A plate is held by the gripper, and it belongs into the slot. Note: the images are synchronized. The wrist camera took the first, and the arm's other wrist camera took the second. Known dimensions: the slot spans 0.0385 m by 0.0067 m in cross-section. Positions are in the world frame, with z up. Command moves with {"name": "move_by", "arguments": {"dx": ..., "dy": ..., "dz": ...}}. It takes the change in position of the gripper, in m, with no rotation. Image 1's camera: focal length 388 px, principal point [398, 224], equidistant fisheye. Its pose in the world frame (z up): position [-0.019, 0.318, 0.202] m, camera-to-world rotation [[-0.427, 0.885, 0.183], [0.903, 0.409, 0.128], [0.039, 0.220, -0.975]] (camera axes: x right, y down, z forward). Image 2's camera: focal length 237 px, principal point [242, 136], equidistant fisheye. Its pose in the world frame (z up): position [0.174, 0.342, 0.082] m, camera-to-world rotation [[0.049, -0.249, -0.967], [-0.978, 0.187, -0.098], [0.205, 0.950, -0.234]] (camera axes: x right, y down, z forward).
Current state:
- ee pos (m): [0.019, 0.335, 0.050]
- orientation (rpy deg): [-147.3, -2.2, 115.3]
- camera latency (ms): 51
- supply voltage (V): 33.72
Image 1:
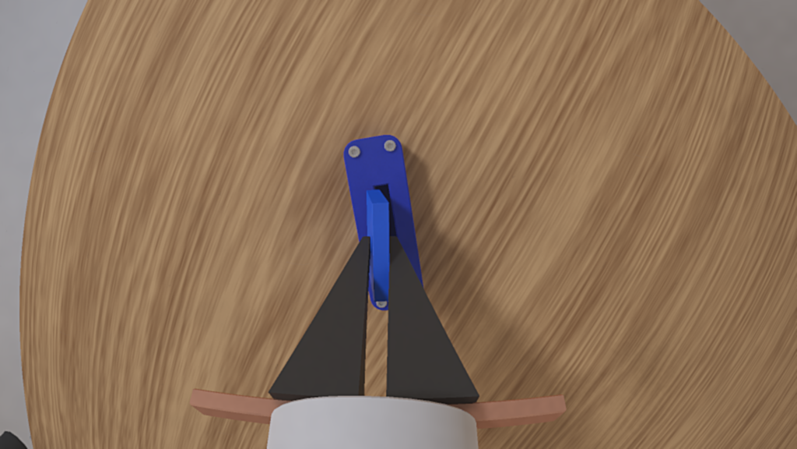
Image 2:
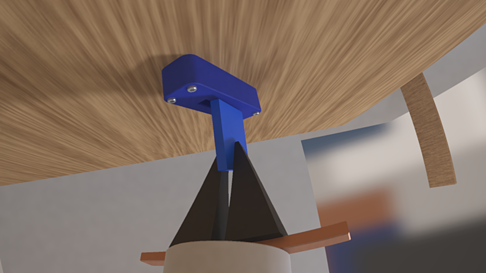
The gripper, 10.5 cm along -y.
{"name": "move_by", "arguments": {"dx": 0.000, "dy": -0.105, "dz": 0.000}}
